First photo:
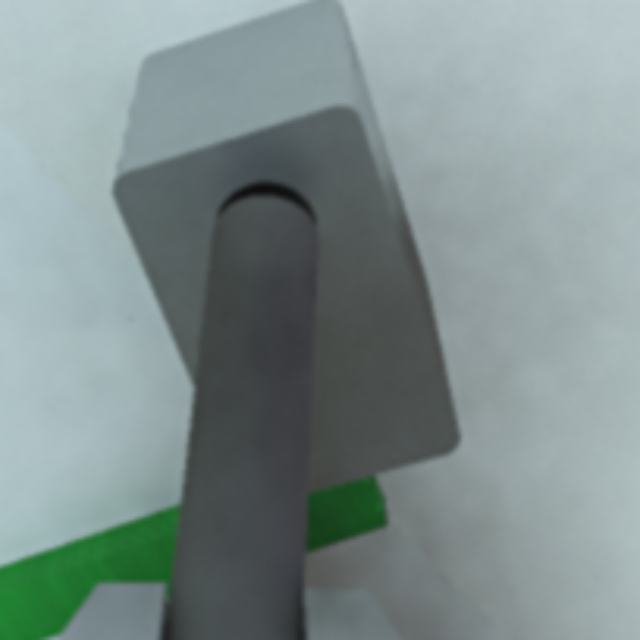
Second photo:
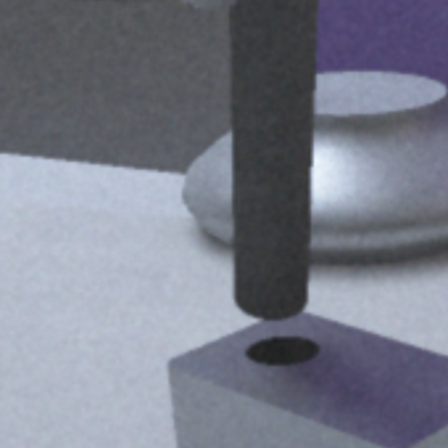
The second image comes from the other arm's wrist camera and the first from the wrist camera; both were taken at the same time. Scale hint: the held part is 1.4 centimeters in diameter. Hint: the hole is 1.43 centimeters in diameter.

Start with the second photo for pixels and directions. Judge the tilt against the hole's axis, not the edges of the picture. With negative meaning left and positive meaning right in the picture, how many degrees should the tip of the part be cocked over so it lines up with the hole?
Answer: 4°
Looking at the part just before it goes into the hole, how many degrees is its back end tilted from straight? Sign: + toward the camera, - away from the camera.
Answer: +16°
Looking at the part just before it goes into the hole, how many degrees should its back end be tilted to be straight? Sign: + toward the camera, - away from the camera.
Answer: -16°
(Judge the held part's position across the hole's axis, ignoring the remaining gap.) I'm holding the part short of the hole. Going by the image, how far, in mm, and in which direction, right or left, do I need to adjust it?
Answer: 1.5 mm, right
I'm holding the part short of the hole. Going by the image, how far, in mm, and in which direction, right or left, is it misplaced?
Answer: 1.5 mm, left
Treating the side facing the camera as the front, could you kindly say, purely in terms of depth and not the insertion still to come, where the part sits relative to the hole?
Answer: Behind it
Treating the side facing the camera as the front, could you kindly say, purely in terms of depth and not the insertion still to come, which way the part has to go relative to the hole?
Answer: Toward the front
